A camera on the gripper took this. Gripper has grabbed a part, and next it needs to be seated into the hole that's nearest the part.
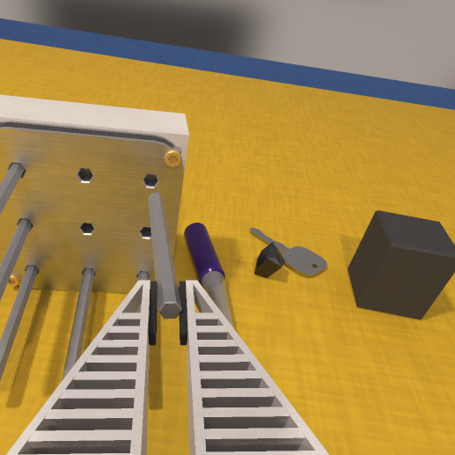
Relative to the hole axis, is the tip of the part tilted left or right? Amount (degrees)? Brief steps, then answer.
Tip at [155, 198]
50 mm back along its center line: [163, 258]
If it were straight, that would be at [156, 282]
The difference has a component of 6.4 px right
At about 3.49 px/mm, that's 6.4 / 3.49 = 1.8 mm
Its tail end leans asin(1.8 / 50) = 2° that way, so its tip points left
So: left, 2°

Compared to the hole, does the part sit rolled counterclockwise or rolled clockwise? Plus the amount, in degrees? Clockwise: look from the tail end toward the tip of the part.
counterclockwise, 6°

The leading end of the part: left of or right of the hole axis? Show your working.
Tip at [155, 198], hole at [150, 181]
Gap along the axis ≈ 16.5 mm
Pushed straight in, it lands at [154, 178]
Its miss has a component of 4.1 px right
Scale that way ≈ 2.39 px/mm
Offset = 4.1 / 2.39 = 1.7 mm
So: right

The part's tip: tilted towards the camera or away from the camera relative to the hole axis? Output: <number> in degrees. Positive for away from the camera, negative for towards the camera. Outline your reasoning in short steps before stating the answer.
Tip at [155, 198]
50 mm back along its center line: [163, 258]
If it were straight, that would be at [156, 282]
The difference has a component of 22.1 px towards the camera
At about 2.72 px/mm, that's 22.1 / 2.72 = 8.1 mm
Its tail end leans asin(8.1 / 50) = 9° that way, so its tip points away from the camera
So: +9

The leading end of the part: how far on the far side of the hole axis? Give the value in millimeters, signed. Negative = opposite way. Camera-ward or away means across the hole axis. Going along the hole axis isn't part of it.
-1.1

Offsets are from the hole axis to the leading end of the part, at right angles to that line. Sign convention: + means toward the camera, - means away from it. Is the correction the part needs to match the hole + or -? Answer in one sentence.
The correction is -.

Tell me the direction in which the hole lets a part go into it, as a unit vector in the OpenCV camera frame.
[-0.06, -0.64, 0.76]

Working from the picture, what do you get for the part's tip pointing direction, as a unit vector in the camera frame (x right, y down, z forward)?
[-0.10, -0.51, 0.85]

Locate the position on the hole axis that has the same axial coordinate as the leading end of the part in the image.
[150, 200]
